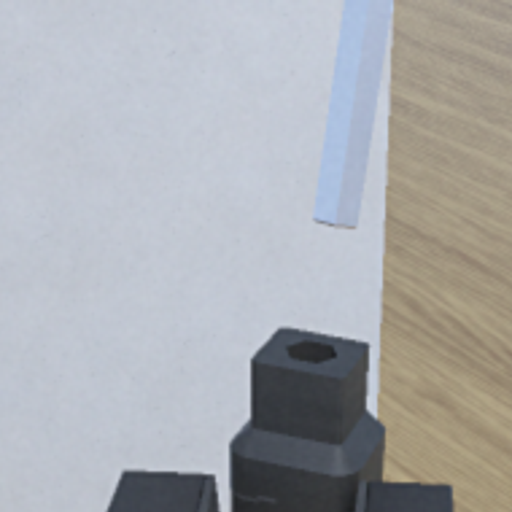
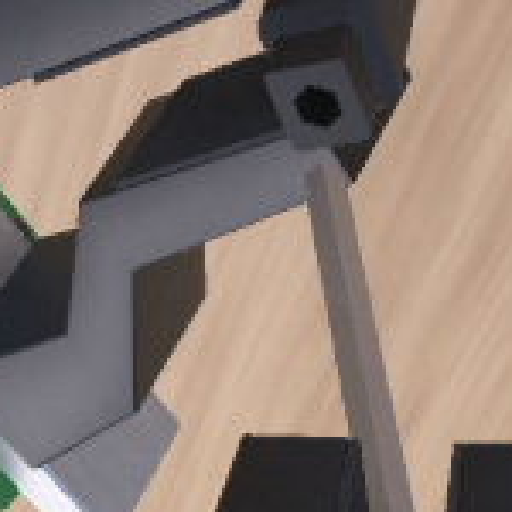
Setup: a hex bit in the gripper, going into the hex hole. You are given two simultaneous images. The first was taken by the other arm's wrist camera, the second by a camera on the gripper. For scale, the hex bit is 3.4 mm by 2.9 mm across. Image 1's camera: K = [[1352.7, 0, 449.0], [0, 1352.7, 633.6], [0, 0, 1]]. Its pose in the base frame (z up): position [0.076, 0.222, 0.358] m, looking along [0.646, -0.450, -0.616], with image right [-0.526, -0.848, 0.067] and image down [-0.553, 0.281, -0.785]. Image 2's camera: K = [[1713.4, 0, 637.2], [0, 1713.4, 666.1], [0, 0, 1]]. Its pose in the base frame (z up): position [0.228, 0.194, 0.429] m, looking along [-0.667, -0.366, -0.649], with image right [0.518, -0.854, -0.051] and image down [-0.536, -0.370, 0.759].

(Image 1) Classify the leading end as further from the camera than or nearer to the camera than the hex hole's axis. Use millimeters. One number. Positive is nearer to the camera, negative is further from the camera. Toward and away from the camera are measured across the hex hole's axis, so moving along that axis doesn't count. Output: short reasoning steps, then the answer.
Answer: Image 1: leading end at (335, 224), hex hole at (311, 351)
Image 2: leading end at (323, 181), hex hole at (318, 107)
Let g be the gap along the axis, d the offset away from image 1's camera, and s the offset to the right in image 1
s ≈ 1.3 mm
In image 1 it looks 8.3 mm out along the axis: 0.91 g + 0.42 d = 8.3
In image 2 it looks 4.8 mm out along the axis: 0.55 g - 0.64 d + 0.53 s = 4.8
Solving: g = 8.7 mm, d = 1.0 mm
So: -1.0

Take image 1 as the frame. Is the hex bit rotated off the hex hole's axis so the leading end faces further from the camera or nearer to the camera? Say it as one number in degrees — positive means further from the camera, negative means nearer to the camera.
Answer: -12

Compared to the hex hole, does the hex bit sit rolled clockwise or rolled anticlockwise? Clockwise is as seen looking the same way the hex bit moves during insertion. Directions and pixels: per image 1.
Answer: clockwise

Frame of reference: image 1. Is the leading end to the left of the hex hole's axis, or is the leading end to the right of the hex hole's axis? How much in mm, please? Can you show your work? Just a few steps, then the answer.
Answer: Leading end at (335, 224), hex hole at (311, 351)
Gap along the axis ≈ 8.7 mm
Pushed straight in, it lands at (330, 346)
Its miss has a component of 18.8 px to the right
Scale that way ≈ 14.48 px/mm
Offset = 18.8 / 14.48 = 1.3 mm
So: right, 1.3 mm

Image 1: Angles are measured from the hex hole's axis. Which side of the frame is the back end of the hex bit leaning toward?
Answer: Right

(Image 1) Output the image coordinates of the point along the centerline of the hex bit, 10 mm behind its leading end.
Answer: (359, 62)

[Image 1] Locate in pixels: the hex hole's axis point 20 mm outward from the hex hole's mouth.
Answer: (320, 45)

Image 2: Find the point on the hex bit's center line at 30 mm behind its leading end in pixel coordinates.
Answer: (378, 458)

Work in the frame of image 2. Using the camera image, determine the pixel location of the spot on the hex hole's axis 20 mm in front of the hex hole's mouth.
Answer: (278, 270)

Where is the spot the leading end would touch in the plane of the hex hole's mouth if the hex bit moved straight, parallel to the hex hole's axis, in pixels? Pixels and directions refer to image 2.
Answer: (339, 114)

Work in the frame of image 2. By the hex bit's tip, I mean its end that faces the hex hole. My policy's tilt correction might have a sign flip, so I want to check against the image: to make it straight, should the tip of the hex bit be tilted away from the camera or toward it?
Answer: The tip should be tilted toward the camera.

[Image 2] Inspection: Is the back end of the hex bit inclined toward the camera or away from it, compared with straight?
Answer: The back end is inclined 5° toward the camera.
